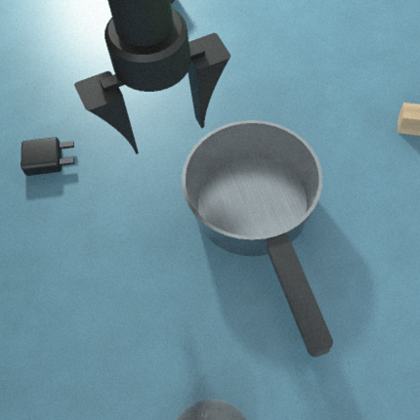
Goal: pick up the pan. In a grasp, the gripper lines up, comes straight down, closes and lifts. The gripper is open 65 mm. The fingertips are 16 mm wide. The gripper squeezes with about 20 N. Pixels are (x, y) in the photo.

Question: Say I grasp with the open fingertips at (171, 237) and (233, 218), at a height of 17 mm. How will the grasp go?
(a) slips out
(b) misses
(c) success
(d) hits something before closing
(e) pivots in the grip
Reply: e
